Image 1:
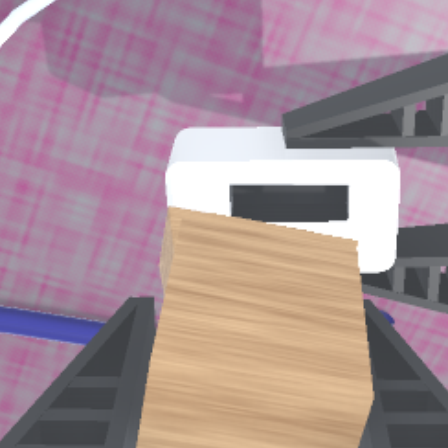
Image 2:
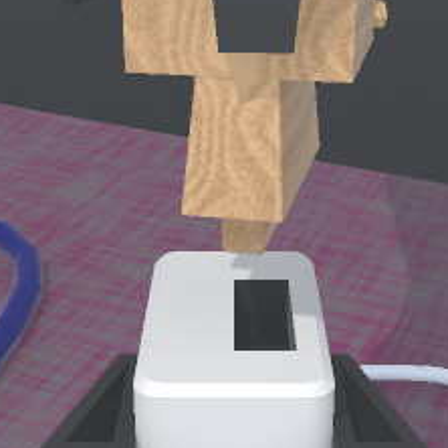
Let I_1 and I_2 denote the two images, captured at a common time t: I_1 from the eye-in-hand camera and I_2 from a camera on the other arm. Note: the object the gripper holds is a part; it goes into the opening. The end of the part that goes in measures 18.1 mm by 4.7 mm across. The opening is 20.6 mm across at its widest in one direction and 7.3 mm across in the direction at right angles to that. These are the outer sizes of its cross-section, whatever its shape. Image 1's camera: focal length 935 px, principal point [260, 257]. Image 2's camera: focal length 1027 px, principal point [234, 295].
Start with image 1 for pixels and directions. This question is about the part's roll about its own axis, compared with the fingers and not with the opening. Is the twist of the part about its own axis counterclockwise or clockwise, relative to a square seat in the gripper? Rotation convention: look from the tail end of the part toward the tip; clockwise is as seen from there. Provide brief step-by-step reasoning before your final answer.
Across its tip, its midline runs from [208, 224] to [309, 242]
Square in the fingers, that would run from [207, 231] to [311, 234]
So it's rolled about 10° clockwise
So: Clockwise

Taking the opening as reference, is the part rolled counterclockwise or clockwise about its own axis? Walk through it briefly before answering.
Across its tip, its midline runs from [208, 224] to [309, 242]
Matched to the opening, that would run from [207, 233] to [311, 233]
So it's rolled about 12° clockwise
So: Clockwise

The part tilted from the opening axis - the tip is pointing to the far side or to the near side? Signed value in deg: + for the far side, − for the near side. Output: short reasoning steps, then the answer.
If it were straight, the part would be seen about 29° from end-on
It's seen about 29° from end-on
Its tail end leans 29 - 29 = 0°
So: 0

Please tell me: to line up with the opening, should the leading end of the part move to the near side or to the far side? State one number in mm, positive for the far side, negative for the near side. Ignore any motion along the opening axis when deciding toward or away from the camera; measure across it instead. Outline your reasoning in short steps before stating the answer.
Image 1: tip at [259, 233], opening at [289, 203]
Image 2: tip at [256, 228], opening at [263, 312]
Let g be the gap along the axis, d the offset away from image 1's camera, and s the offset to the right in image 1
s ≈ -4.9 mm
In image 1 it looks 5.0 mm out along the axis: 0.46 g + 0.89 d + 0.03 s = 5.0
In image 2 it looks 10.4 mm out along the axis: 0.91 g + 0.01 d - 0.43 s = 10.4
Solving: g = 9.1 mm, d = 1.1 mm
So: -1.1

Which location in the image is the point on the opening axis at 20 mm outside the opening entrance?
[288, 262]

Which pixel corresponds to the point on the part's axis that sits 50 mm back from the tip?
[244, 437]

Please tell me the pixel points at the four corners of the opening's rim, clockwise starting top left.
[229, 184], [349, 184], [348, 221], [230, 222]

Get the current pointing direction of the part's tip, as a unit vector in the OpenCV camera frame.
[0.03, -0.51, 0.86]

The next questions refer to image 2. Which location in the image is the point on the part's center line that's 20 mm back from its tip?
[258, 67]

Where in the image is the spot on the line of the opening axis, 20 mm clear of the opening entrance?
[265, 156]

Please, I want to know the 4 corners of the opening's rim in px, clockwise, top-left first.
[233, 279], [288, 279], [296, 350], [233, 350]

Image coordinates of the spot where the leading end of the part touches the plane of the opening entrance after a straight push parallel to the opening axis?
[255, 295]

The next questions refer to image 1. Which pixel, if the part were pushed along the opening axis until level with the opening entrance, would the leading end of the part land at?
[260, 207]

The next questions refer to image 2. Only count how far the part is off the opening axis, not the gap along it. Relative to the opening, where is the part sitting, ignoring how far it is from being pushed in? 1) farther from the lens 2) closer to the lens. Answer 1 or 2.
1

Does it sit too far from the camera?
Yes.
